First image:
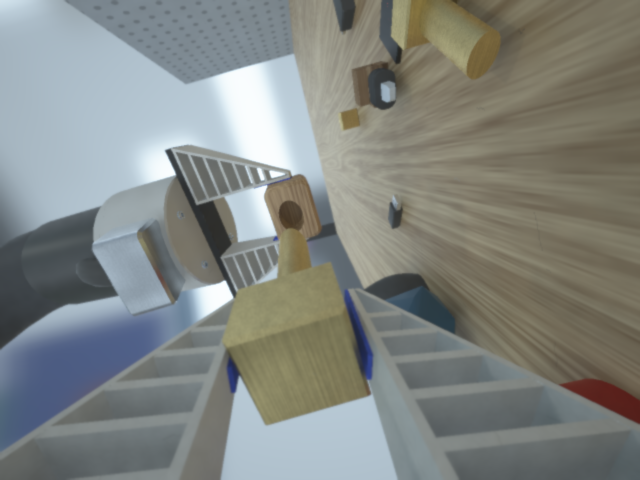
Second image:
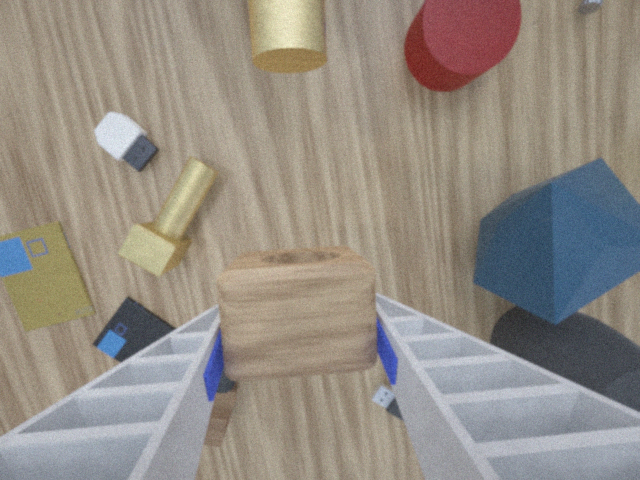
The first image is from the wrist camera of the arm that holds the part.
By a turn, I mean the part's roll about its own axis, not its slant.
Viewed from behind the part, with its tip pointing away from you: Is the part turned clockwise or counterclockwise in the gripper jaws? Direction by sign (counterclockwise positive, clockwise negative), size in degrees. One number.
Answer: 14
